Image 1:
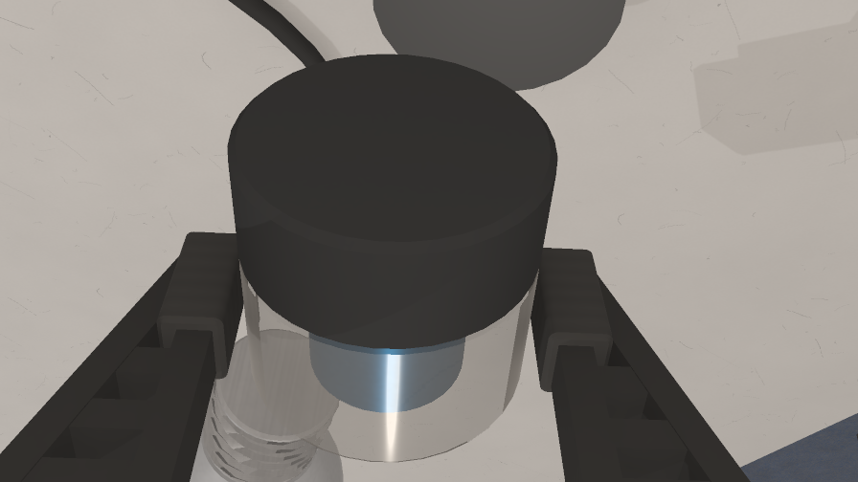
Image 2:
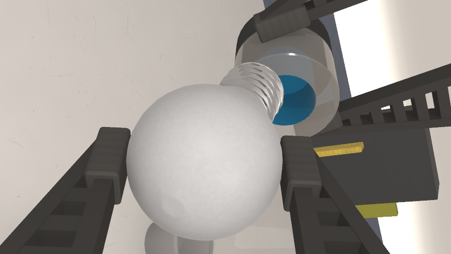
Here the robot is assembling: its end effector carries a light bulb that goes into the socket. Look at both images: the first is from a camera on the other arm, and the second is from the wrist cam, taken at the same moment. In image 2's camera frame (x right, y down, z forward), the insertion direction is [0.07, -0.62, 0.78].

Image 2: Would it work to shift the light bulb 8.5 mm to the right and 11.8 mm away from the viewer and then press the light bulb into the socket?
No. Swing the light bulb's rear end 14.6 degrees to the right and 9.4 degrees away from the viewer, pivoting on its leading end. Then make that move, and slide it straight in.
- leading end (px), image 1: (279, 381)
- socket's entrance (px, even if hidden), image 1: (386, 351)
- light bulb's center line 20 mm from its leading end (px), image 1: (258, 443)
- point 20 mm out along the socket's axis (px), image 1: (383, 449)
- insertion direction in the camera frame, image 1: [0.05, -0.74, -0.67]
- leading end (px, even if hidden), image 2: (254, 90)
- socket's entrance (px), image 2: (284, 101)
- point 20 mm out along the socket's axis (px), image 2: (286, 144)
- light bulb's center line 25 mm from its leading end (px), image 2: (223, 134)
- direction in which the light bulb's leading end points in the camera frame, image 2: [0.33, -0.46, 0.82]
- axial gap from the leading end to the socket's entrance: 11.6 mm
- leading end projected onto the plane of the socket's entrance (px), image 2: (255, 67)
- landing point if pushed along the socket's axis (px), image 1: (274, 321)
